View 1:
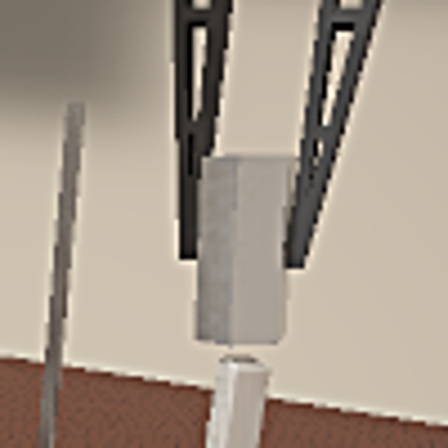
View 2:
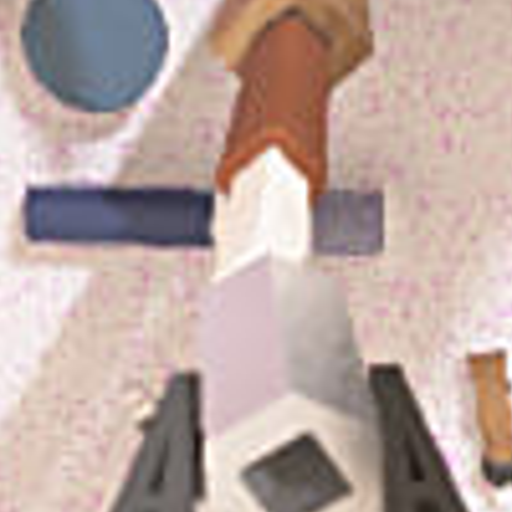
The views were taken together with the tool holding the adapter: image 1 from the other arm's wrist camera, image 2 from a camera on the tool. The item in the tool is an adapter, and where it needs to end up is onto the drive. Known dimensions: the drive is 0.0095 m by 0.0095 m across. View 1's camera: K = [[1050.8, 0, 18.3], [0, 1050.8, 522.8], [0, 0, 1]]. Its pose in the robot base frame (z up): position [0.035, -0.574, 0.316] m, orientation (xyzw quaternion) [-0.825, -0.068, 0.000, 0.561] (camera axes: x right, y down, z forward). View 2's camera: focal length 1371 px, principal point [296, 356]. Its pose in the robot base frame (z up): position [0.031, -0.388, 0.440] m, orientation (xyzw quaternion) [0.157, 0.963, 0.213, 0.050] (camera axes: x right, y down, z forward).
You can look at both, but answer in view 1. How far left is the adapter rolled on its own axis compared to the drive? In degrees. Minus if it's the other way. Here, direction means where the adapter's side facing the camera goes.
10
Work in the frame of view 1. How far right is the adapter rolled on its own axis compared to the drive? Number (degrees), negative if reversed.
-10
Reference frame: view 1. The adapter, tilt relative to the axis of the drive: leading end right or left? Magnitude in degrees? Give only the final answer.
Right, 6 degrees
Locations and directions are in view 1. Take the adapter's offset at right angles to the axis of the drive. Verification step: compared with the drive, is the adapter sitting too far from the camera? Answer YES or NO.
YES
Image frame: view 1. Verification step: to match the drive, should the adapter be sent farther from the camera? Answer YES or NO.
NO
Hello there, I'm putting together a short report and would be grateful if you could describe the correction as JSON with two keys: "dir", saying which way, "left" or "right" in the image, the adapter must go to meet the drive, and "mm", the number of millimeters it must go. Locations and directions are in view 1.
{"dir": "right", "mm": 1.9}
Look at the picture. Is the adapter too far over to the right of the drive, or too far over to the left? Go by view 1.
left
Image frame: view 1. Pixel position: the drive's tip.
[245, 360]
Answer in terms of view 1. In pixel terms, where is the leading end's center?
[240, 339]
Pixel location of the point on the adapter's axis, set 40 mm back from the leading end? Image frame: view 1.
[249, 163]
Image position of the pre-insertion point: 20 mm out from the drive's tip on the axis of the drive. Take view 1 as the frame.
[258, 275]
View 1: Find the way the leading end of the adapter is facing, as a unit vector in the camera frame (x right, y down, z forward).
[0.01, 0.95, 0.31]
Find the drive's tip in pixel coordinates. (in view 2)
[254, 292]
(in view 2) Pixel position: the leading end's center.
[271, 323]
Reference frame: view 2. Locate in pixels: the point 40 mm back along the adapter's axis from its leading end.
[294, 474]
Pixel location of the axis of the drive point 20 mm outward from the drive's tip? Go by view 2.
[245, 353]
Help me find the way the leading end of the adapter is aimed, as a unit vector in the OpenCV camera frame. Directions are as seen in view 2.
[-0.08, -0.44, 0.89]
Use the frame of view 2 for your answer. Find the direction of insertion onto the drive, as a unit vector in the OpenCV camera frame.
[0.03, -0.43, 0.90]
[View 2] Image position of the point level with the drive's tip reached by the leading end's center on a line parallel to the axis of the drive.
[272, 311]
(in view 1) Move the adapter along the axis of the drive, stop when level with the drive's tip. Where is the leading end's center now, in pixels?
[237, 356]
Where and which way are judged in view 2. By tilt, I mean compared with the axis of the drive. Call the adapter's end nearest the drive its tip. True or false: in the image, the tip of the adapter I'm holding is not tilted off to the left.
False
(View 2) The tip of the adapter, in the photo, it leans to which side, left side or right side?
left
